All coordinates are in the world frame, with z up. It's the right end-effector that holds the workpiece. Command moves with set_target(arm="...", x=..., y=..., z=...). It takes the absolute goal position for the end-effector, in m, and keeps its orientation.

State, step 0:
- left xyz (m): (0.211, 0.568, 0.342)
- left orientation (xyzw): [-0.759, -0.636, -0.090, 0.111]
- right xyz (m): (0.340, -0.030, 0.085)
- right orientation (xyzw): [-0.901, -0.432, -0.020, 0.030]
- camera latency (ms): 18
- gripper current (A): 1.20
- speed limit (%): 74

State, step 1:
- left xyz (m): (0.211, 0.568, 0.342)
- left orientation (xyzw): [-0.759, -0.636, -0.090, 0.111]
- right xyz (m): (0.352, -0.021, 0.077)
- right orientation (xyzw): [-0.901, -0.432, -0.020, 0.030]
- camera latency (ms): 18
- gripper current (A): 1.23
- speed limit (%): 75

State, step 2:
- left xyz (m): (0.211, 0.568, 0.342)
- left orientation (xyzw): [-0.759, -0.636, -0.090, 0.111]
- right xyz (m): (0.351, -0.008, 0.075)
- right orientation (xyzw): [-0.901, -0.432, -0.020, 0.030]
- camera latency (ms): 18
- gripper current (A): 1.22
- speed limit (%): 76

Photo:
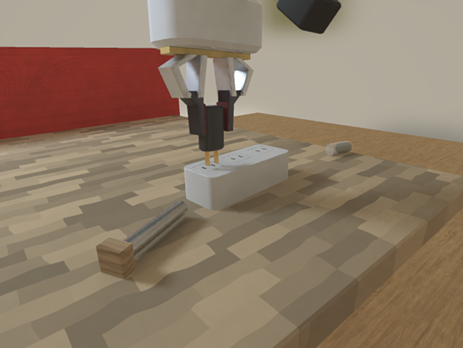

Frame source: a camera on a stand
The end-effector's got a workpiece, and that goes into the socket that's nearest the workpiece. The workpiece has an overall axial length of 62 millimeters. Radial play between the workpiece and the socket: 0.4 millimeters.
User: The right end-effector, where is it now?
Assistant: (0.351, -0.008, 0.075)
